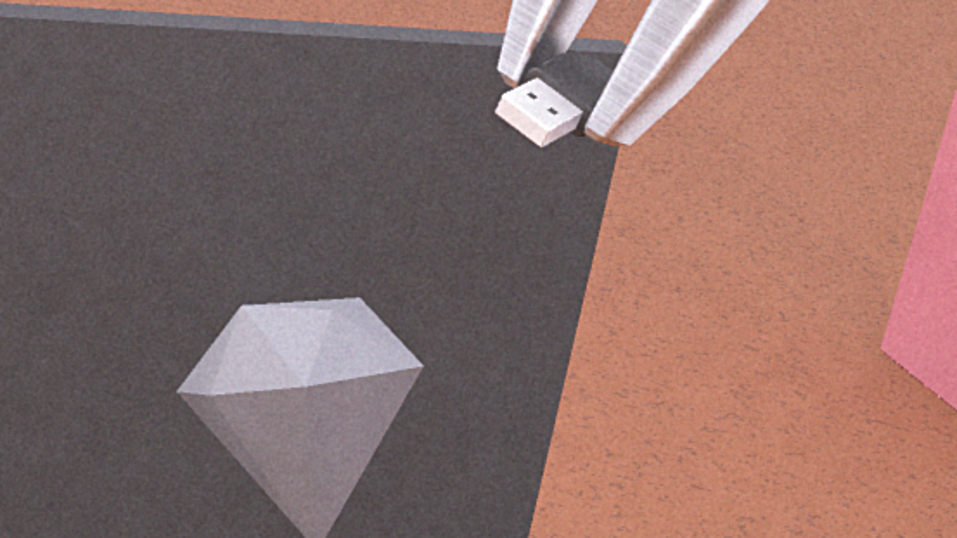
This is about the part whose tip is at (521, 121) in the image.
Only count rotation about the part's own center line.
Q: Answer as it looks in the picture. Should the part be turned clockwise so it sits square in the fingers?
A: No
